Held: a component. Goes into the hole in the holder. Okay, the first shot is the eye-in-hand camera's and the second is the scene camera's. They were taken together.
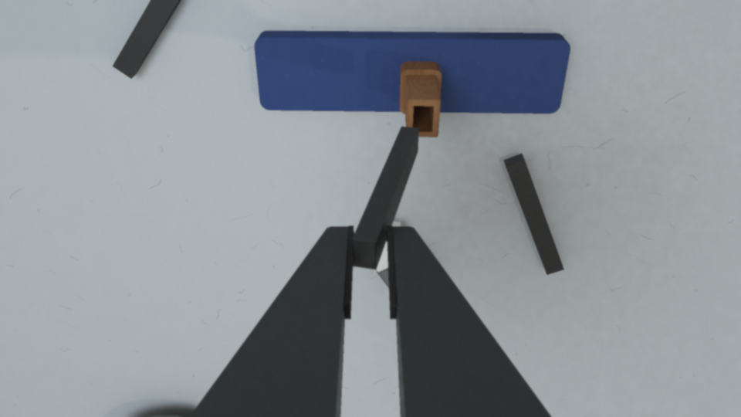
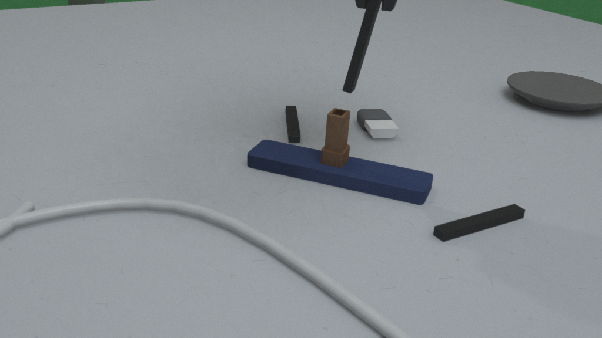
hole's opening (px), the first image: [423, 119]
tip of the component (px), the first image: [409, 138]
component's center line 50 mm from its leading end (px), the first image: [378, 218]
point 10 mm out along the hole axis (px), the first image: [424, 131]
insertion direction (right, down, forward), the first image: [0.03, -0.53, 0.85]
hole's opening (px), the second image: [338, 112]
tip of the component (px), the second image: [348, 90]
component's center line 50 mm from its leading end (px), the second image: [370, 16]
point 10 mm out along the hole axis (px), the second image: [340, 98]
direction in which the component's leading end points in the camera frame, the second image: [-0.23, 0.85, 0.47]
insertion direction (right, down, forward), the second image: [-0.06, 0.90, 0.43]
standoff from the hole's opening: 16.0 mm
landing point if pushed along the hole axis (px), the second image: [346, 113]
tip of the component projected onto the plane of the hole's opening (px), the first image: [408, 119]
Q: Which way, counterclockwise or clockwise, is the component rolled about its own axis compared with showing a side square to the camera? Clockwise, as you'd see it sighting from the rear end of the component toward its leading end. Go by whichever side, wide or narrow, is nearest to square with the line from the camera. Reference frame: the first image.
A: counterclockwise
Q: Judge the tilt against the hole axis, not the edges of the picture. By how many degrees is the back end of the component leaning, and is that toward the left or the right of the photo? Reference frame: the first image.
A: 11°, toward the left.
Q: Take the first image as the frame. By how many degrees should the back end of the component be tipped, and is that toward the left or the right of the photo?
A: 11°, toward the right.
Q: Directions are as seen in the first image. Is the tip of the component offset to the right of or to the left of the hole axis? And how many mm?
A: left, 5.0 mm
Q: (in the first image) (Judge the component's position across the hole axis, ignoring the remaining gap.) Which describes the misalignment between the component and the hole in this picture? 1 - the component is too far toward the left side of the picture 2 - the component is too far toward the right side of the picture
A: 1
